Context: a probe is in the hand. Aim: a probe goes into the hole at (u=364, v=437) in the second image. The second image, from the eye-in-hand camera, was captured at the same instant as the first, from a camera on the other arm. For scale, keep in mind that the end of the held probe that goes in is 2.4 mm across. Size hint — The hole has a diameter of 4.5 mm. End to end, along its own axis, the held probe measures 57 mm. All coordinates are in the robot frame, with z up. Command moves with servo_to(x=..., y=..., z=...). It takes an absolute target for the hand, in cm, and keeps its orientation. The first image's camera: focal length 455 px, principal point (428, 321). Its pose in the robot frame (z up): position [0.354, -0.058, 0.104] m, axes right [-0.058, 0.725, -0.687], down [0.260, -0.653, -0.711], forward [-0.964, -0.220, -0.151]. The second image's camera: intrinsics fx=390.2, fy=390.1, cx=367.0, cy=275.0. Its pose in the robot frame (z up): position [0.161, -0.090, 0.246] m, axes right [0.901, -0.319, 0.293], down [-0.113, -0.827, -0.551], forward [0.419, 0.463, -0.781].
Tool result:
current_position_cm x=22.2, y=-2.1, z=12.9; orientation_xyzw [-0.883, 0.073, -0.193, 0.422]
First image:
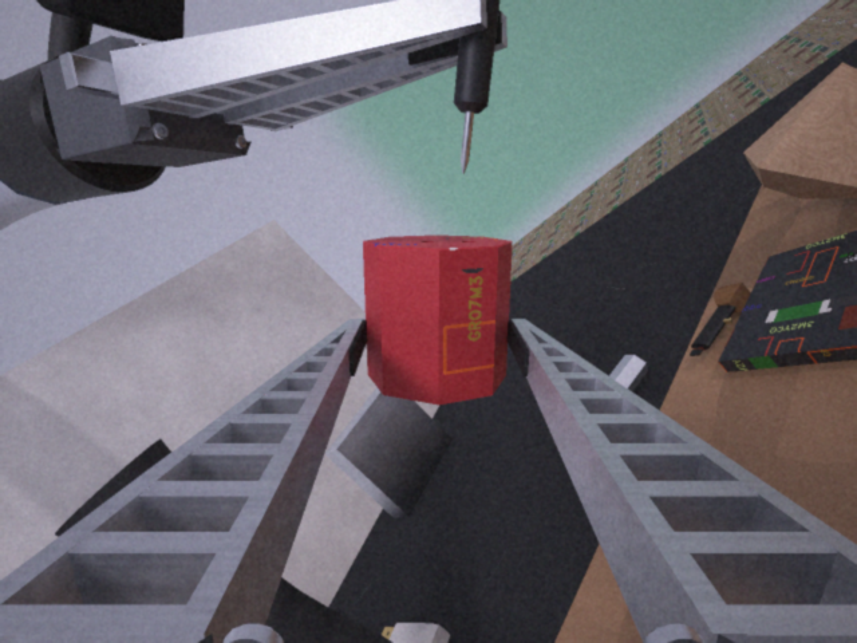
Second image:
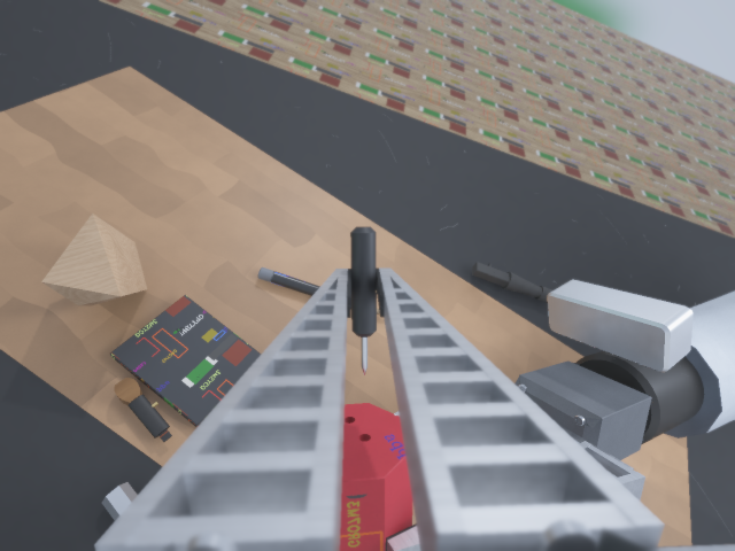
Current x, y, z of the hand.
x=22.2, y=-2.1, z=12.9
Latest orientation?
[-0.883, 0.073, -0.193, 0.422]
